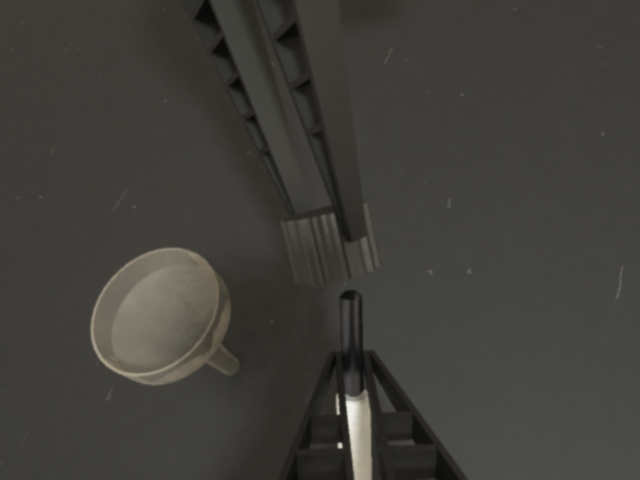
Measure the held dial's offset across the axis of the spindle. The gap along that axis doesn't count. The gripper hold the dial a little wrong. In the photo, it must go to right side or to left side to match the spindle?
Right side

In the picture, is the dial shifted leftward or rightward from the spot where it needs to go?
It's shifted leftward.

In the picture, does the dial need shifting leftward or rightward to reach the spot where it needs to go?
It needs shifting rightward.

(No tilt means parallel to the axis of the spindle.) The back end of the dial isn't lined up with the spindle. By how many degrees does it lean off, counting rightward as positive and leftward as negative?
-10.7°

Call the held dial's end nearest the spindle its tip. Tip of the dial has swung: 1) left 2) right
2

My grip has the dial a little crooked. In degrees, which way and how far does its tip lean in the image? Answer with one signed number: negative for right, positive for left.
-10.7°
